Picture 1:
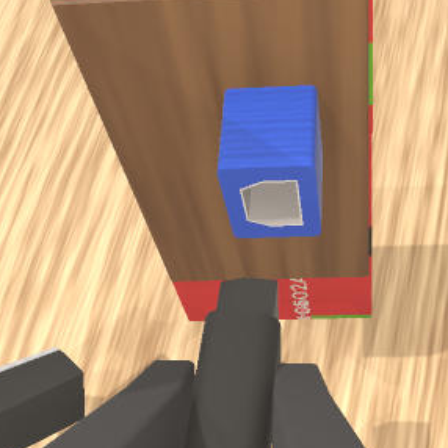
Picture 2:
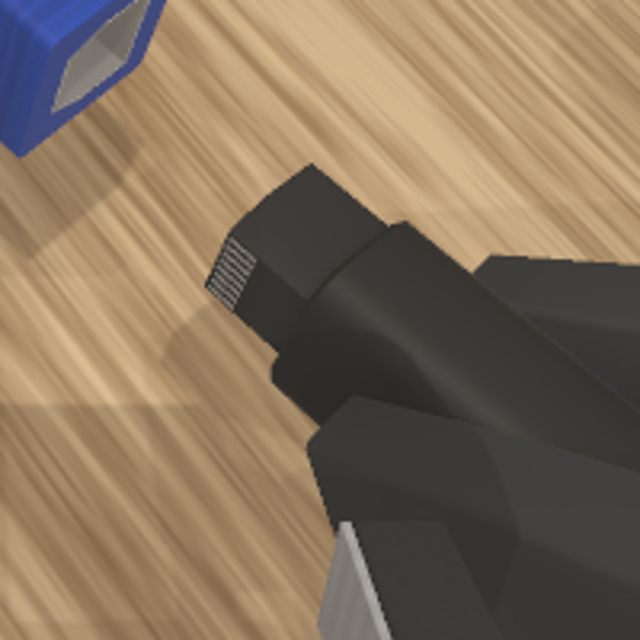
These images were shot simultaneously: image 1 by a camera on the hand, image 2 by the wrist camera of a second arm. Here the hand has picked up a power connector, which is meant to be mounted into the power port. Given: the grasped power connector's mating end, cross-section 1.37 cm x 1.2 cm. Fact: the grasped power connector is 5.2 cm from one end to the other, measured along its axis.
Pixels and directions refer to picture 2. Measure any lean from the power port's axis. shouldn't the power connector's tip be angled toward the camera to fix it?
yes
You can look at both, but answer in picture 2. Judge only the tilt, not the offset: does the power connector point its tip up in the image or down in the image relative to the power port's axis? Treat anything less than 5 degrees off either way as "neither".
neither
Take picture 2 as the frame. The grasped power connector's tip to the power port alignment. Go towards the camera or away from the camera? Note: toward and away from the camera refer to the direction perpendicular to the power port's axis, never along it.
Away
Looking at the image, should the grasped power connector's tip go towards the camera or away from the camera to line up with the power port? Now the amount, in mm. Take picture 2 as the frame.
Away, 1.9 mm
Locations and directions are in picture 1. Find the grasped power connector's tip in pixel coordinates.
(250,298)
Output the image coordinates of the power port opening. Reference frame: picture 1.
(271,204)
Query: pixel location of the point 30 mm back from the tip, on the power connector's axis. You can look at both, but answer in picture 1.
(233,419)
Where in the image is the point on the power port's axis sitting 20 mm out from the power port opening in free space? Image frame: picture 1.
(267,278)
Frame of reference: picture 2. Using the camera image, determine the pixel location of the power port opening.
(100,55)
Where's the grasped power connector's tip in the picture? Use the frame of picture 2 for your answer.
(253,230)
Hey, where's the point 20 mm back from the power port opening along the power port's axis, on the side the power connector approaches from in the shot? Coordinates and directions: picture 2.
(238,178)
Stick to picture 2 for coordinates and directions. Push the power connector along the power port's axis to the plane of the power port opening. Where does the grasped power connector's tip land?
(77,73)
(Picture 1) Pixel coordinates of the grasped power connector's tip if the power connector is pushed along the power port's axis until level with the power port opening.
(256,205)
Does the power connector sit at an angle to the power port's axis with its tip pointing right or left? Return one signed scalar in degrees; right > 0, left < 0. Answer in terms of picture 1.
3
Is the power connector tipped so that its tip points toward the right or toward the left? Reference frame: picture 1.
Its tip points toward the right.
